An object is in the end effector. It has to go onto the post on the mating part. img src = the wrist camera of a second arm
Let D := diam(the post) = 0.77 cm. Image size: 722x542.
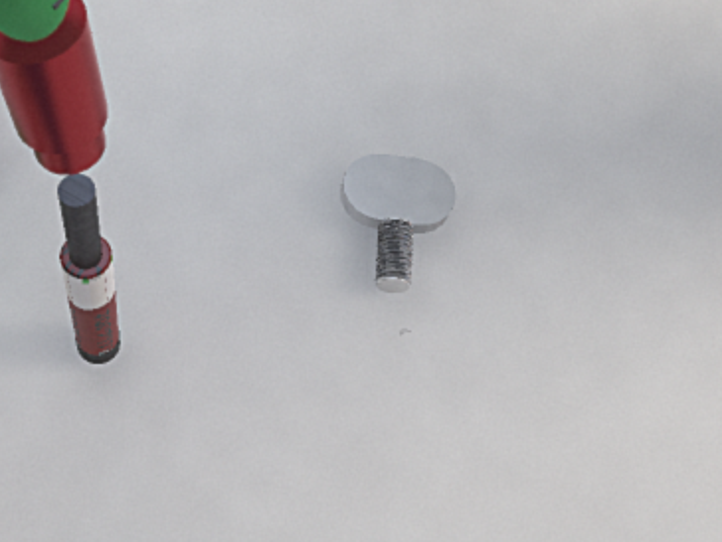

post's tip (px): [76, 189]
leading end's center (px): [70, 145]
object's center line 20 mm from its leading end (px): [50, 78]
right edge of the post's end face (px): [95, 187]
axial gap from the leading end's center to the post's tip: 12.2 mm
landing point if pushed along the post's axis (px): [74, 178]
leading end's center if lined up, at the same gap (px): [71, 157]
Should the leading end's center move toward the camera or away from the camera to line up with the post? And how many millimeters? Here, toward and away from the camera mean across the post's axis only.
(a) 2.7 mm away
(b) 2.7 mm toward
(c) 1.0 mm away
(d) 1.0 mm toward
b
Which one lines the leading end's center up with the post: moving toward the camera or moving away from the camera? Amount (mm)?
2.7 mm toward
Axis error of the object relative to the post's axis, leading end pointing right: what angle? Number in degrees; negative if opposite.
5
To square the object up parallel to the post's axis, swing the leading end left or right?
left
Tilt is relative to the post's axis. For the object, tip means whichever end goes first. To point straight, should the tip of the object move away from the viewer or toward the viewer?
away
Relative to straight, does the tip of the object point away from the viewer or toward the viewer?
toward
